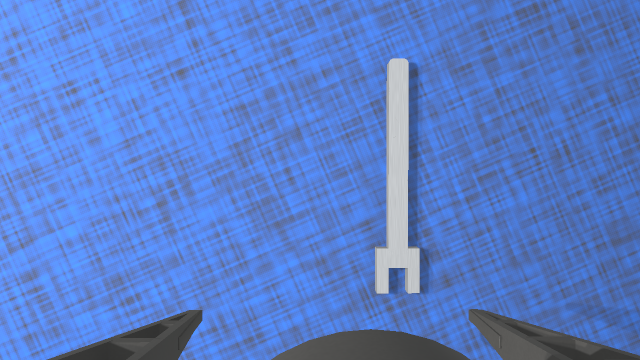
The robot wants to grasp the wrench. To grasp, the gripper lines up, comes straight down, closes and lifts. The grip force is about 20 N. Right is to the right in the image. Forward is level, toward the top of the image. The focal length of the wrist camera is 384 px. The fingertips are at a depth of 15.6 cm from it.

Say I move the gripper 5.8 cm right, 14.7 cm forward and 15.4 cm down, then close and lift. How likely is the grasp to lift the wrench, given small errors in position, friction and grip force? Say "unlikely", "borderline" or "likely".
borderline
